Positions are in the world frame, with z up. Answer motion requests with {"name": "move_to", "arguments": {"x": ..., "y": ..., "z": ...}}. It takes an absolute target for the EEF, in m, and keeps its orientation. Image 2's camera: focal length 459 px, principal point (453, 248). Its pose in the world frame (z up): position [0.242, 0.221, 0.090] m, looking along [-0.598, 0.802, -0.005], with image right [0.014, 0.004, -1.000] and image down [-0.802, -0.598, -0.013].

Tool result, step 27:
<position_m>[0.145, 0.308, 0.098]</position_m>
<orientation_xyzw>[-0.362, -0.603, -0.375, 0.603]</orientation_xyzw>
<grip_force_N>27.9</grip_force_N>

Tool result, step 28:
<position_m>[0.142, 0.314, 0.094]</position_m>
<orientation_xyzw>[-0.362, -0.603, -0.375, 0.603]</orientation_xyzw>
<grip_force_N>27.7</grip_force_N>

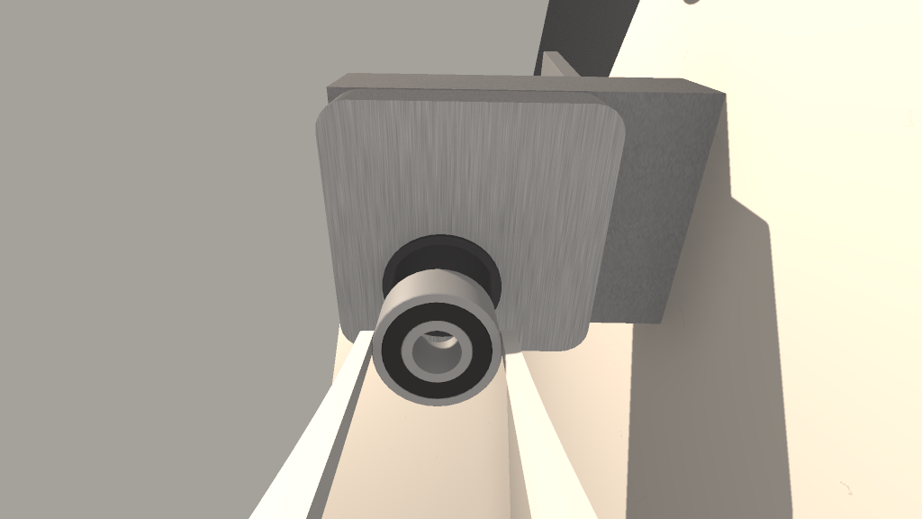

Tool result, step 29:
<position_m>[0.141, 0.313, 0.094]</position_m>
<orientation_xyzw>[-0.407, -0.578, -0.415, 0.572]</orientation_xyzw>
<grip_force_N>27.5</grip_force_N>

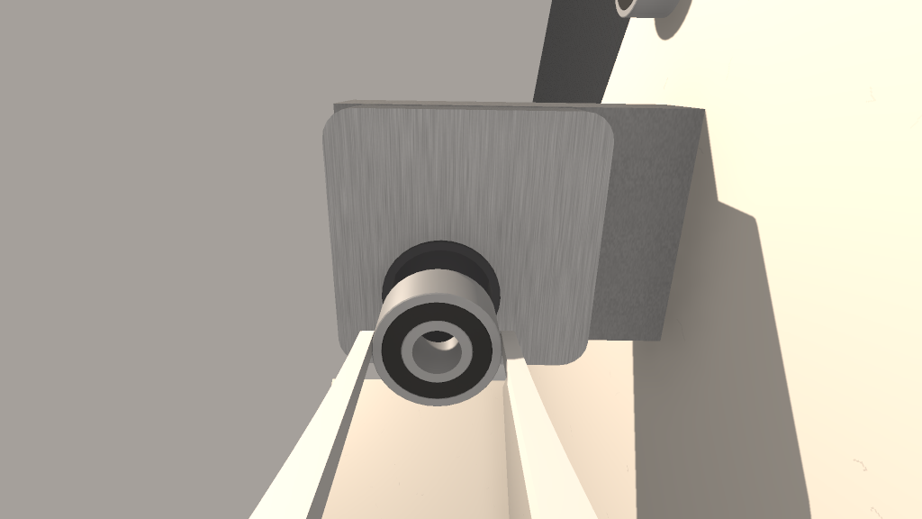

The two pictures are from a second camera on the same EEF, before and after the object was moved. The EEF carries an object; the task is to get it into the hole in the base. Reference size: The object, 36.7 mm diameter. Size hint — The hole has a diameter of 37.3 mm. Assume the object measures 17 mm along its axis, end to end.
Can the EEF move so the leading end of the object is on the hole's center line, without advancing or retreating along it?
{"name": "move_to", "arguments": {"x": 0.139, "y": 0.312, "z": 0.094}}

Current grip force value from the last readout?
27.5 N

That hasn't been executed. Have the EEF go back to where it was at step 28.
{"name": "move_to", "arguments": {"x": 0.142, "y": 0.314, "z": 0.094}}

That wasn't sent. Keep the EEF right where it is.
{"name": "move_to", "arguments": {"x": 0.141, "y": 0.313, "z": 0.094}}
